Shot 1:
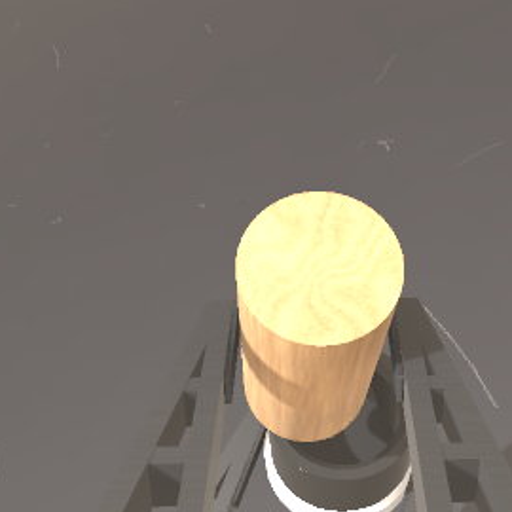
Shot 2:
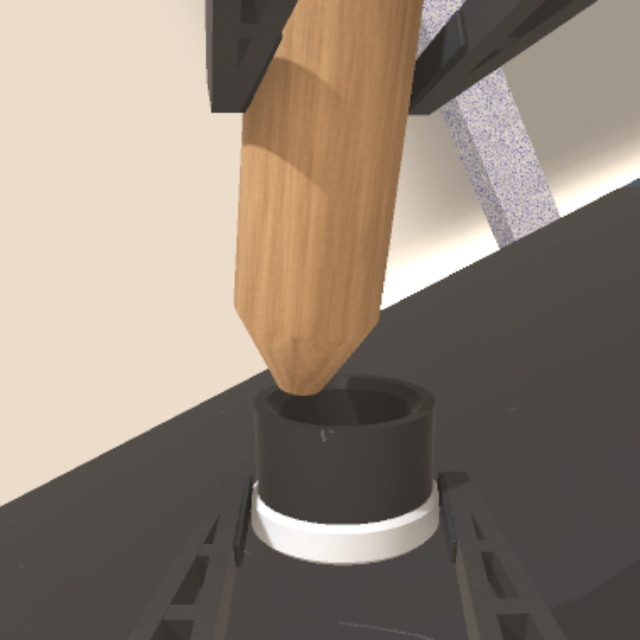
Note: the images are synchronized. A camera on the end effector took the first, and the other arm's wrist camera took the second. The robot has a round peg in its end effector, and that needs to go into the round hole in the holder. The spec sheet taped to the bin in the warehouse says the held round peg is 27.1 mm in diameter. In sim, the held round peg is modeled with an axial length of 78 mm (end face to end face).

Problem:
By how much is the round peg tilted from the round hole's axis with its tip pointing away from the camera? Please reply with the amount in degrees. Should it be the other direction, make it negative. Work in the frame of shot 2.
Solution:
10
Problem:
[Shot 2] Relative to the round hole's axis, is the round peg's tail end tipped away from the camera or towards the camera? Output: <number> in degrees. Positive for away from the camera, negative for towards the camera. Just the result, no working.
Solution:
-10
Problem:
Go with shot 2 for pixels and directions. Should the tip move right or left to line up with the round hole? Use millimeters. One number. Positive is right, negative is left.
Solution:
8.8
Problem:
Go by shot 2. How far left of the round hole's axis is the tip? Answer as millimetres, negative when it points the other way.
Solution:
8.8
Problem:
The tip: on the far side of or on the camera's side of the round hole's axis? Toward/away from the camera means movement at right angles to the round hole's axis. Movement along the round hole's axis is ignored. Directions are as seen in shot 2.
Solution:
Camera's side
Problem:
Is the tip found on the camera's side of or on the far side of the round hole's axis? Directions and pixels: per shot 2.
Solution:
Camera's side
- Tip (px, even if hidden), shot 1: (303, 400)
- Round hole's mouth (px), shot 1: (343, 407)
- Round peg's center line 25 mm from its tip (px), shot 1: (307, 367)
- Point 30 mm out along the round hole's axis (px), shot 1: (346, 341)
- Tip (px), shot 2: (300, 384)
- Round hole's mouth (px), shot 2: (344, 399)
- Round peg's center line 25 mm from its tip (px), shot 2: (311, 262)
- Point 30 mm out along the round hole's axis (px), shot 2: (343, 249)
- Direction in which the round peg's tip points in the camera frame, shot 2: [-0.13, 0.87, 0.47]
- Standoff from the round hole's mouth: 4.3 mm
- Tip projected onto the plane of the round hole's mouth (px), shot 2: (300, 405)
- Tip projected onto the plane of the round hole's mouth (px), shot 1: (303, 409)
